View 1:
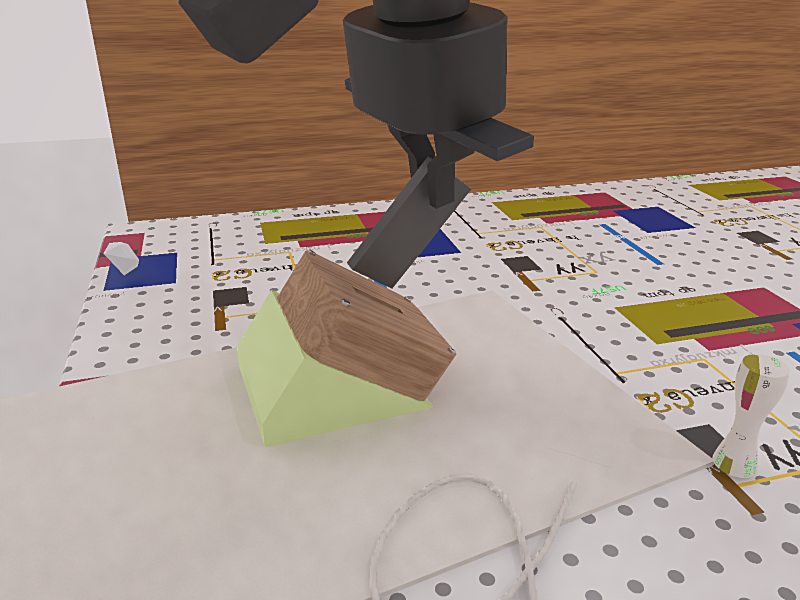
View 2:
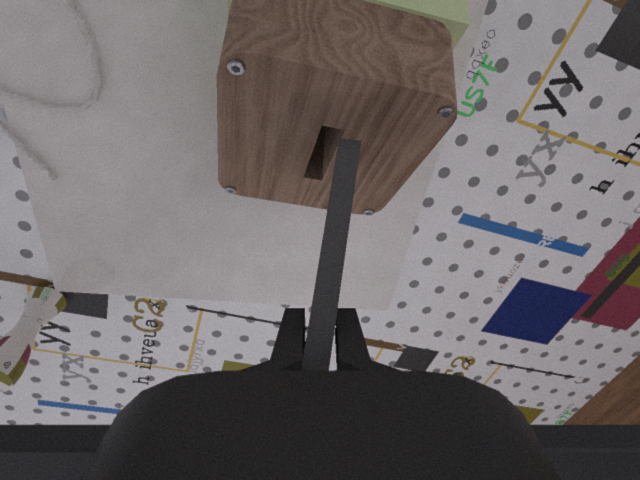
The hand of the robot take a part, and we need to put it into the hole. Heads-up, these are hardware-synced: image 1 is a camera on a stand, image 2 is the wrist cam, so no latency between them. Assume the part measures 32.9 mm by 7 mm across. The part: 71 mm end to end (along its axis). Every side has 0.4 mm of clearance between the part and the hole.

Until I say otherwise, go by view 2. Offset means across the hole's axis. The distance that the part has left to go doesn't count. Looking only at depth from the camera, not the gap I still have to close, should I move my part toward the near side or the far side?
Toward the far side.
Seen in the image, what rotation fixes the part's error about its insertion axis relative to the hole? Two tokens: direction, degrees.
clockwise 13
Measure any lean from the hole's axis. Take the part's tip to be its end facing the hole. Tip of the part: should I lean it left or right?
Left.
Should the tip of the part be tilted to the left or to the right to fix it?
The tip should be tilted to the left.
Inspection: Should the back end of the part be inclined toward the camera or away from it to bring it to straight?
The back end should be inclined 3° toward the camera.
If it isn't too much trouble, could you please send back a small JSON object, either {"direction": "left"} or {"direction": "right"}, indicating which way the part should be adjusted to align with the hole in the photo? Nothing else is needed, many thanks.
{"direction": "left"}
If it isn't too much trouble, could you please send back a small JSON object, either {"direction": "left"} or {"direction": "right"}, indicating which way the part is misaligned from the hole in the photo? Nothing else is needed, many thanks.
{"direction": "right"}
